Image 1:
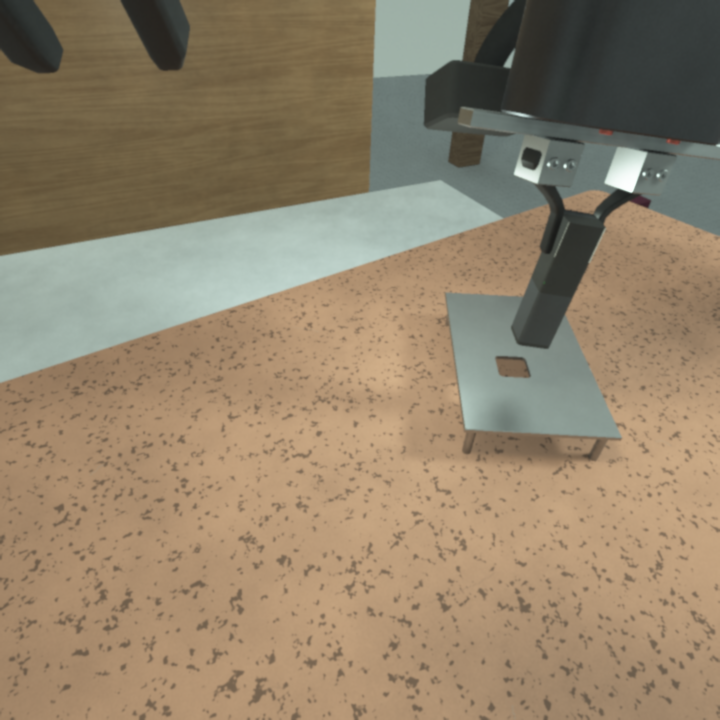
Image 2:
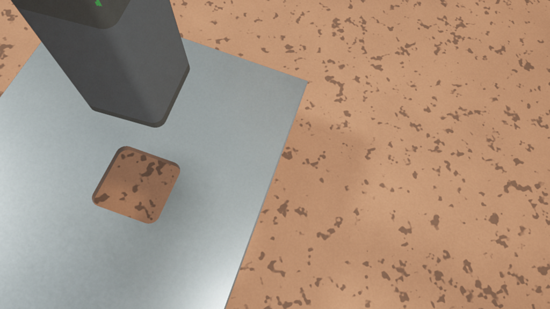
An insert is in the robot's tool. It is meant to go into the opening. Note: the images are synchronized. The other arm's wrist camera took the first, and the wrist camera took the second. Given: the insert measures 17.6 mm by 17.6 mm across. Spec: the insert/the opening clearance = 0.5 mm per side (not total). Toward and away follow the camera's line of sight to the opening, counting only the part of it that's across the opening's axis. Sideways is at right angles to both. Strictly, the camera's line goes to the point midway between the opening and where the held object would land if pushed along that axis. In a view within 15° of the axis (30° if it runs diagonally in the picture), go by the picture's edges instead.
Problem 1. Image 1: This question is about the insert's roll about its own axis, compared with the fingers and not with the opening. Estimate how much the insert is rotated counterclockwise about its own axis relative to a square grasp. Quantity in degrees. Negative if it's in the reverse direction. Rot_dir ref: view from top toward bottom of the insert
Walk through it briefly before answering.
Across its bottom, its midline runs from (513, 335) to (545, 339)
Square in the fingers, that would run from (515, 338) to (543, 336)
So it's rolled about 17° clockwise
=> -17

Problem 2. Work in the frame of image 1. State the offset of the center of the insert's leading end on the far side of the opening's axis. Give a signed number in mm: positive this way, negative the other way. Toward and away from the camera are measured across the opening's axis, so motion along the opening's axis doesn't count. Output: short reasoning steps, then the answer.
Image 1: bottom at (529, 337), opening at (512, 366)
Image 2: bottom at (140, 85), opening at (137, 183)
Let g be the gap along the axis, d the offset away from image 1's camera, and s the offset to the right in image 1
s ≈ 3.9 mm
In image 1 it looks 17.2 mm out along the axis: 0.78 g + 0.63 d - 0.01 s = 17.2
In image 2 it looks 8.5 mm across the axis (right is positive): -0.92 d - 0.39 s = 8.5
Solving: g = 30.9 mm, d = -10.9 mm
=> -10.9

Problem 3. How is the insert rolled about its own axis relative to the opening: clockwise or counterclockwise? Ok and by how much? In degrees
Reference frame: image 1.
counterclockwise, 1°

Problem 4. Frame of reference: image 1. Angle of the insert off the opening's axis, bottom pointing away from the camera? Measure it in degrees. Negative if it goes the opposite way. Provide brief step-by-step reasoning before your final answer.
If it were straight, the insert would be seen about 55° from end-on
It's seen about 60° from end-on
Its top leans 60 - 55 = 5° farther from the camera, so its bottom points closer to the camera
=> -5

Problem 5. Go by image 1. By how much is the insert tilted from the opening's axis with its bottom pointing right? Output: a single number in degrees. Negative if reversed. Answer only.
-5
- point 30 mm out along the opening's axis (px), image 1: (525, 325)
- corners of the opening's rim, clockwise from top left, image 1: (494, 355), (525, 357), (531, 378), (499, 376)
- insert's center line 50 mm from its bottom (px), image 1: (567, 250)
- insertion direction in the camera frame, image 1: [-0.04, 0.76, 0.65]
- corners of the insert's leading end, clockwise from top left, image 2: (121, 45), (192, 63), (161, 130), (86, 108)
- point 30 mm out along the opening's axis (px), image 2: (115, 130)
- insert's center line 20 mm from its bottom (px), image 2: (109, 23)
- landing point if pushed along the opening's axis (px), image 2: (156, 147)
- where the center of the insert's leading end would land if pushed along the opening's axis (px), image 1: (515, 380)
